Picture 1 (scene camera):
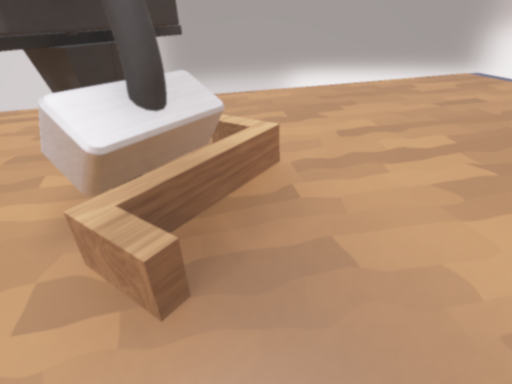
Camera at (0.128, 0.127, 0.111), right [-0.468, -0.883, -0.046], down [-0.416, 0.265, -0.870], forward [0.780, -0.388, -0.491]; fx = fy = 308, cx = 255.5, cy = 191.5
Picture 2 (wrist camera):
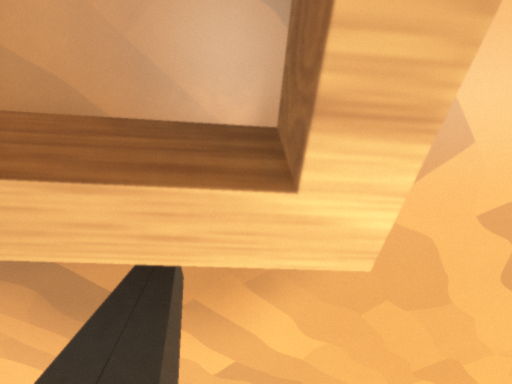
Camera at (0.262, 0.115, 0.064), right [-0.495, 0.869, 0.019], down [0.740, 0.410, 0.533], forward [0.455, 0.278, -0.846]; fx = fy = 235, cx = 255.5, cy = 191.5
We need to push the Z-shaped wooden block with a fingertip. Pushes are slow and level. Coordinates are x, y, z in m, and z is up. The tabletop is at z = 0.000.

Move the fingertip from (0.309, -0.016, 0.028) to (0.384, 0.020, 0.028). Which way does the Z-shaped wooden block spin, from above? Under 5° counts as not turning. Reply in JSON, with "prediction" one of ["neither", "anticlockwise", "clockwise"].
{"prediction": "anticlockwise"}
